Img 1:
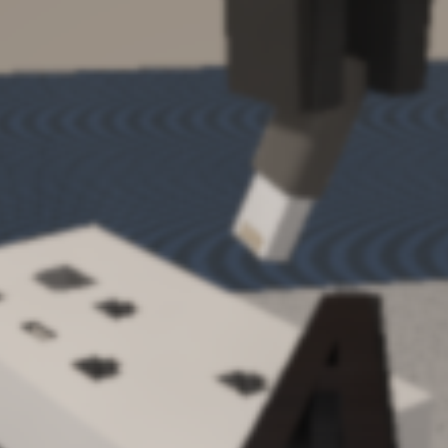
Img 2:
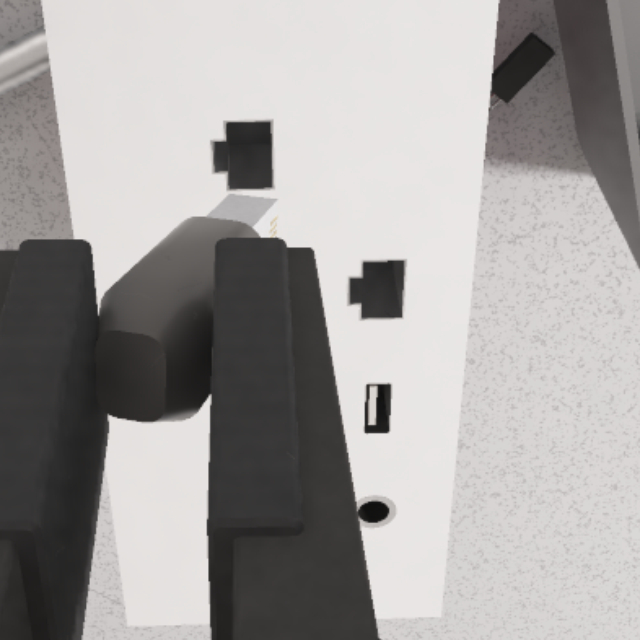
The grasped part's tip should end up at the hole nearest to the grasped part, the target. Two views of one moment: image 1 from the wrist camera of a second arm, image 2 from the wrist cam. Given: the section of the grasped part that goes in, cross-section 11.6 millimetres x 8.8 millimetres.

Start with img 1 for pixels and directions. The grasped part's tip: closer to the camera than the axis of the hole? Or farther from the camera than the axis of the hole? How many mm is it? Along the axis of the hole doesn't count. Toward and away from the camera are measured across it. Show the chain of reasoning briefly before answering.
Img 1: tip at (259, 247), hole at (241, 383)
Img 2: tip at (253, 237), hole at (249, 155)
Let g be the gap along the axis, d the offset away from img 1's camera, and s the offset to the right in img 1
s ≈ 4.0 mm
In img 1 it looks 28.7 mm out along the axis: 0.89 g + 0.45 d = 28.7
In img 2 it looks 0.3 mm across the axis (right is positive): -0.59 d - 0.8 s = 0.3
Solving: g = 35.2 mm, d = -5.9 mm
=> 5.9 mm closer
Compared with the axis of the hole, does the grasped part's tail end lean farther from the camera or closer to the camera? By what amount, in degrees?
1° closer
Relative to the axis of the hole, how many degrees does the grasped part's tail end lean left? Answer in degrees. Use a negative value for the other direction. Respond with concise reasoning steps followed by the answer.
Tip at (259, 247)
20 mm back along its center line: (295, 161)
If it were straight, that would be at (259, 154)
The difference has a component of 36.0 px right
At about 4.91 px/mm, that's 36.0 / 4.91 = 7.3 mm
Its tail end leans asin(7.3 / 20) = 21° that way, so its tip points left
=> -21
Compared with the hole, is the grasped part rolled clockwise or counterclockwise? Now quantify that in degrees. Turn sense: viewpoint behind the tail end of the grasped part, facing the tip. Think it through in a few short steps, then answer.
Across its tip, its midline runs from (243, 245) to (275, 248)
Matched to the hole, that would run from (244, 246) to (274, 248)
So it's rolled about 2° clockwise
=> 2° clockwise
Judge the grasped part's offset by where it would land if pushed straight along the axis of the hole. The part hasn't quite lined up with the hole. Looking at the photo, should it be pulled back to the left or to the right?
It should be pulled back to the left.
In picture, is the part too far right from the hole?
Yes
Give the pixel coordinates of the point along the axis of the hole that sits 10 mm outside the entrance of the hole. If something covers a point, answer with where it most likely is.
(241, 343)
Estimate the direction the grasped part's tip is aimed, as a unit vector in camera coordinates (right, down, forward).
[-0.37, 0.82, 0.43]
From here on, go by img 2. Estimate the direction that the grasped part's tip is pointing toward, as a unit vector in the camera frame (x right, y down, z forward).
[0.26, -0.35, 0.90]
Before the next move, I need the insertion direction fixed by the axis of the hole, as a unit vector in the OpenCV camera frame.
[-0.02, -0.57, 0.82]
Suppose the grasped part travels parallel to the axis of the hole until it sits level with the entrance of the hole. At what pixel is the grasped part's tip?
(250, 115)
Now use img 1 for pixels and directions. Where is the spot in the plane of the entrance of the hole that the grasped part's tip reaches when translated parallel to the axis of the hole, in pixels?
(259, 395)
